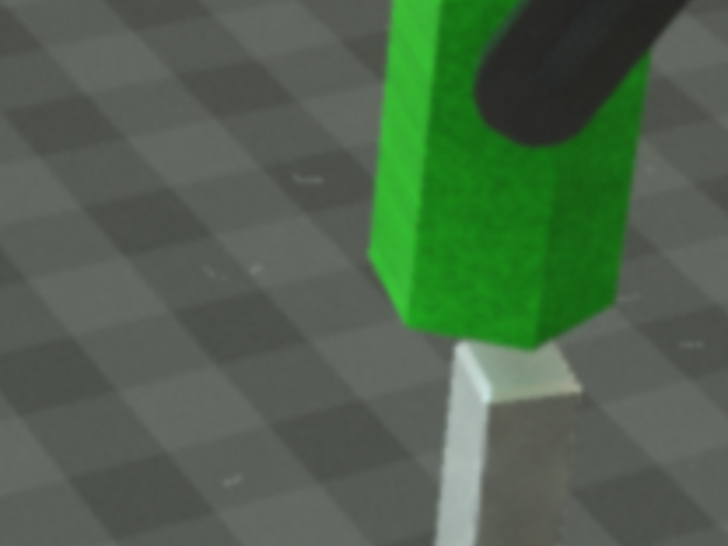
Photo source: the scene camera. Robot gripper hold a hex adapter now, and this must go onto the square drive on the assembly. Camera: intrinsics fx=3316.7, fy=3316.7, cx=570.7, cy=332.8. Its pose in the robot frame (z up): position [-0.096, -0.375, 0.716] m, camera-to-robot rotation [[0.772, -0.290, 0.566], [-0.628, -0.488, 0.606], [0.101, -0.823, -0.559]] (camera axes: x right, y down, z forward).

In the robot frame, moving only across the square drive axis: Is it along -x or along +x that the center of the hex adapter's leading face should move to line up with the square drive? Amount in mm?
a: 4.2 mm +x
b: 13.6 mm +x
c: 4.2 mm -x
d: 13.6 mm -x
a
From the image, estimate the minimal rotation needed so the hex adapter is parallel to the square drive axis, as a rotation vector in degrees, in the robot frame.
[-1, 0, 0]
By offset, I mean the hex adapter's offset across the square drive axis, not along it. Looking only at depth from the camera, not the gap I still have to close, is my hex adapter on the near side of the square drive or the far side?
It's on the near side.
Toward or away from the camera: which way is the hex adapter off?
Toward the camera
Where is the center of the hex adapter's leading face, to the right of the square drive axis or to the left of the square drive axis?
Left
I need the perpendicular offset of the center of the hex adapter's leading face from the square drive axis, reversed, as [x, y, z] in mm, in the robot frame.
[4.2, -1.8, 0.0]
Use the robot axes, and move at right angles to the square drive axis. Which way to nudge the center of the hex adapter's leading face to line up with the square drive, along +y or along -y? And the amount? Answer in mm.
1.8 mm -y
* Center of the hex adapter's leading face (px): (491, 282)
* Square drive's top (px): (518, 360)
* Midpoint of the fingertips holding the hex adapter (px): (514, 57)
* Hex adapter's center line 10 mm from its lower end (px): (499, 213)
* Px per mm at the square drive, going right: 8.1
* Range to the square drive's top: 41.1 cm
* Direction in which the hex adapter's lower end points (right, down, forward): [-0.11, 0.82, 0.56]
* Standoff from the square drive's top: 12.0 mm
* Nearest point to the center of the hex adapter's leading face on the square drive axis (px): (527, 279)
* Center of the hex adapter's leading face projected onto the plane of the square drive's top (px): (483, 363)
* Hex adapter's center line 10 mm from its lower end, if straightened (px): (498, 213)
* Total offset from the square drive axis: 4.6 mm
